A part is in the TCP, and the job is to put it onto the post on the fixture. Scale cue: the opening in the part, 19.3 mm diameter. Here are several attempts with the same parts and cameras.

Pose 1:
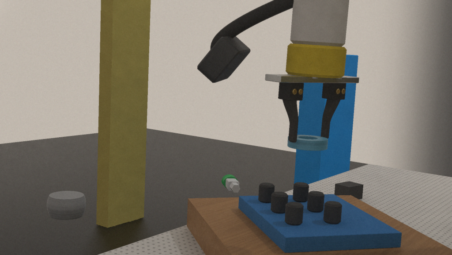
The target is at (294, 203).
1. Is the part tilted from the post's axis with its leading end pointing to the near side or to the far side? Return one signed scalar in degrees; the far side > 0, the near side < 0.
0

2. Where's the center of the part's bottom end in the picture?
(307, 147)

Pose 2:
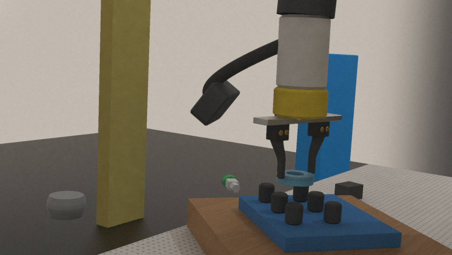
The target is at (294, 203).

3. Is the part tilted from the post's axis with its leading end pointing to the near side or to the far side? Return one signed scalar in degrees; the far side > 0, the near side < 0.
0

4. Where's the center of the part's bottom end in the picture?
(294, 182)

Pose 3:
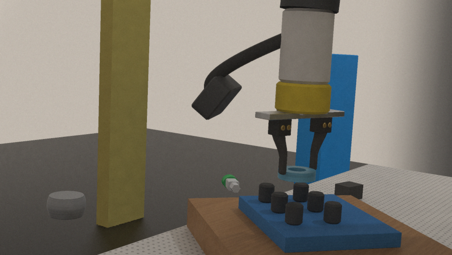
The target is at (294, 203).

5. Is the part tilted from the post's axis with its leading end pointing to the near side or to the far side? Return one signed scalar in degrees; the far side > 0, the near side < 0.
0

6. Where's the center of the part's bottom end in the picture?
(296, 178)

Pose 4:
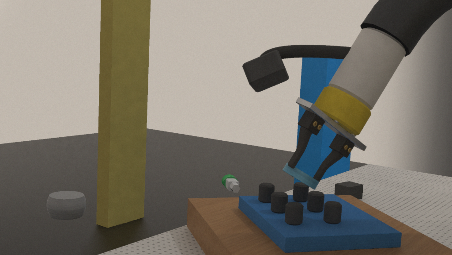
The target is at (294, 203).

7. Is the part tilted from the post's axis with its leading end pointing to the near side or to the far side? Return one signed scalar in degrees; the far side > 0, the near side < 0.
-13

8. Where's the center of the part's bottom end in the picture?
(298, 180)

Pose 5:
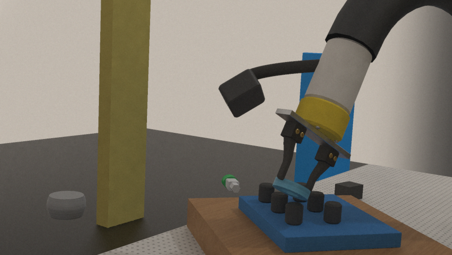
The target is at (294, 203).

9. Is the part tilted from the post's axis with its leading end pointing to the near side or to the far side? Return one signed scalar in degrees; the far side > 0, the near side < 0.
-22

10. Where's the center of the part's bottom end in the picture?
(289, 193)

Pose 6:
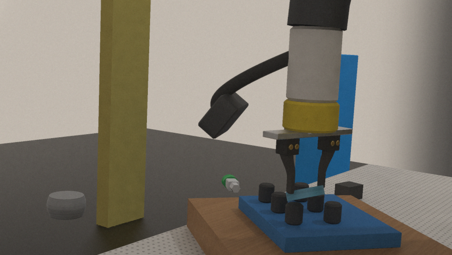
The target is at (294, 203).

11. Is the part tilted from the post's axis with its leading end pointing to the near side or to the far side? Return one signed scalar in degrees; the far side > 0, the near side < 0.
-14

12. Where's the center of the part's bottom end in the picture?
(306, 197)
